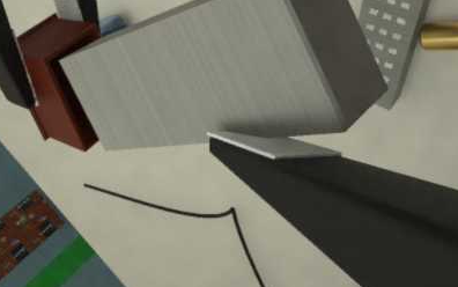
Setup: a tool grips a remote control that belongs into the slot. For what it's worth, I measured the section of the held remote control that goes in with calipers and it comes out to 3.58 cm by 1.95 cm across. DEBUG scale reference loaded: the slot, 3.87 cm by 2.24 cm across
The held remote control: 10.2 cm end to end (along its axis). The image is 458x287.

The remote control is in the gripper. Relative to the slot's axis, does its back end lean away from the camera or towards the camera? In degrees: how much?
Towards, 12 deg
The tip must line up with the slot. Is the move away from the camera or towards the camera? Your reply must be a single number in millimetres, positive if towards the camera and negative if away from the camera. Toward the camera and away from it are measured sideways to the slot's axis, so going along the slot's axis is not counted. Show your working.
Tip at (101, 93), slot at (90, 88)
Gap along the axis ≈ 13.5 mm
Pushed straight in, it lands at (80, 87)
Its miss has a component of 10.1 px towards the camera
Scale that way ≈ 2.09 px/mm
Offset = 10.1 / 2.09 = 4.8 mm
Answer: -4.8
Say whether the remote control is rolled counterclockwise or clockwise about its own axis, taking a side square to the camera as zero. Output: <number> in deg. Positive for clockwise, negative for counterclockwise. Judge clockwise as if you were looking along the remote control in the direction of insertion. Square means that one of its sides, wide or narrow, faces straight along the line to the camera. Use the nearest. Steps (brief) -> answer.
Across its tip, its midline runs from (80, 51) to (123, 135)
Square to the camera, that would run from (90, 47) to (113, 140)
So it's rolled about 15° counterclockwise
Answer: -15
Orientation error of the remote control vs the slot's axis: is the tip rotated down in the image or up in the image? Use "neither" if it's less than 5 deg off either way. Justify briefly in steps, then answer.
Tip at (101, 93)
50 mm back along its center line: (186, 72)
If it were straight, that would be at (204, 122)
The difference has a component of 42.6 px up in the image
At about 3.43 px/mm, that's 42.6 / 3.43 = 12.4 mm
Its back end leans asin(12.4 / 50) = 14° that way, so its tip points down in the image
Answer: Down
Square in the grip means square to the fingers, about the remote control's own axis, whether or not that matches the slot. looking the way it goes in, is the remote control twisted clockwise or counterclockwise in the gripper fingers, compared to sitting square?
counterclockwise
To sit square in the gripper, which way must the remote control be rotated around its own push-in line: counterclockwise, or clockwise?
It must be rotated clockwise, by 26 degrees.
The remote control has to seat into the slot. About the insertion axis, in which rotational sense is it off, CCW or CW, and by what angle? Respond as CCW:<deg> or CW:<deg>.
CW:7
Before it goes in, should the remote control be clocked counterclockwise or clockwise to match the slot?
counterclockwise
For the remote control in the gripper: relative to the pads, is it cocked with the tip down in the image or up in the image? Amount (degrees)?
Down, 11 deg
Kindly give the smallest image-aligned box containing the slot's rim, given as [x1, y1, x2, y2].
[48, 30, 127, 145]
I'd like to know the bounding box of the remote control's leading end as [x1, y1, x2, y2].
[60, 41, 140, 147]
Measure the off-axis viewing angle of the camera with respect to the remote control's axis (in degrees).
30 deg
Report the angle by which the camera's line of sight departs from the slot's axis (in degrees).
38 deg
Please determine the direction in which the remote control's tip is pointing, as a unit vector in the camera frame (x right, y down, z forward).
[-0.55, 0.19, 0.81]
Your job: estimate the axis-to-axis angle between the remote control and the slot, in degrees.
19 deg
